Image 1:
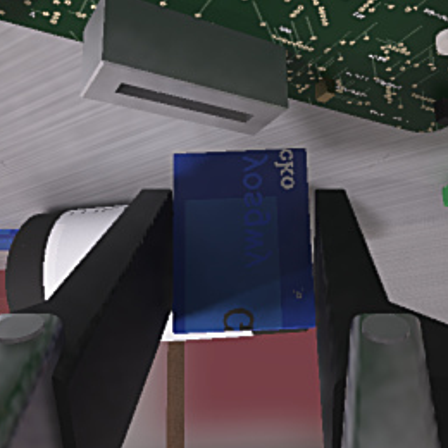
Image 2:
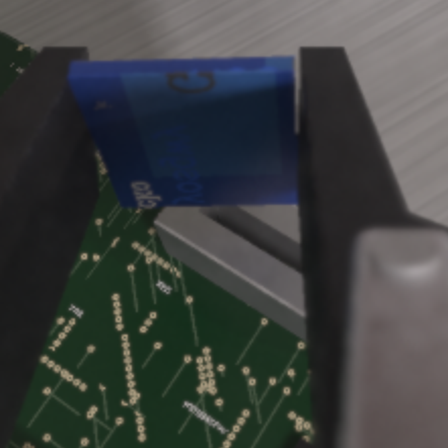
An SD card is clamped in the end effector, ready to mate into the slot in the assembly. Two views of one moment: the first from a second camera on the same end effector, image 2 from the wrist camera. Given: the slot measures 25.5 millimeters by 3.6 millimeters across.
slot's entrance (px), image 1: [188, 104]
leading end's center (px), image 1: [240, 152]
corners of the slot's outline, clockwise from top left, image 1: [121, 82], [254, 115], [245, 122], [114, 92]
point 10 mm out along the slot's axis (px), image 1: [187, 155]
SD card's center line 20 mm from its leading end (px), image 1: [243, 260]
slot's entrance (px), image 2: [279, 246]
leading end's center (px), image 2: [210, 199]
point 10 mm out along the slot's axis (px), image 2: [276, 220]
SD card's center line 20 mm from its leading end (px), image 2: [193, 123]
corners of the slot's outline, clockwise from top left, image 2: [212, 191], [365, 282], [351, 305], [197, 211]
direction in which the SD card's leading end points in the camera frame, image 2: [0.05, 0.56, 0.83]
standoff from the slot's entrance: 8.2 mm
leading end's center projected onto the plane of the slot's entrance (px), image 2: [216, 221]
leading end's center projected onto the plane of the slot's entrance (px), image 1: [239, 111]
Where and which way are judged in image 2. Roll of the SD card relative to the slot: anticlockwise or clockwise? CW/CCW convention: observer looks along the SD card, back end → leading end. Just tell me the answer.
anticlockwise
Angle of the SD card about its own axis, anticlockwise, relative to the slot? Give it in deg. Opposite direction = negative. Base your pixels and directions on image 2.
+33
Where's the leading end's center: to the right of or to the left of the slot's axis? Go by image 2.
left
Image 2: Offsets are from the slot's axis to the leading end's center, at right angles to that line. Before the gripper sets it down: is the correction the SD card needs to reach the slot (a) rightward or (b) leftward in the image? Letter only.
a
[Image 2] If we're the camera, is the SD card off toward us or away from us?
away from us
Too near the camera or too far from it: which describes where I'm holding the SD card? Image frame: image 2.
Too far from it.
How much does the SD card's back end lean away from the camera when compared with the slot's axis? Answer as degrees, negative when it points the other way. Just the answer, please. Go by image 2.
+4
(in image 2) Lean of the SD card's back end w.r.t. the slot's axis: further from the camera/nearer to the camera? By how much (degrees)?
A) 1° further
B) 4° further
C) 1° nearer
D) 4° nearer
B
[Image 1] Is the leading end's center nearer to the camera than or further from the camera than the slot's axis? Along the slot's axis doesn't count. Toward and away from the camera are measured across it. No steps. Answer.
further
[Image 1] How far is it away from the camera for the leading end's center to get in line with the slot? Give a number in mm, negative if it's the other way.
-2.7
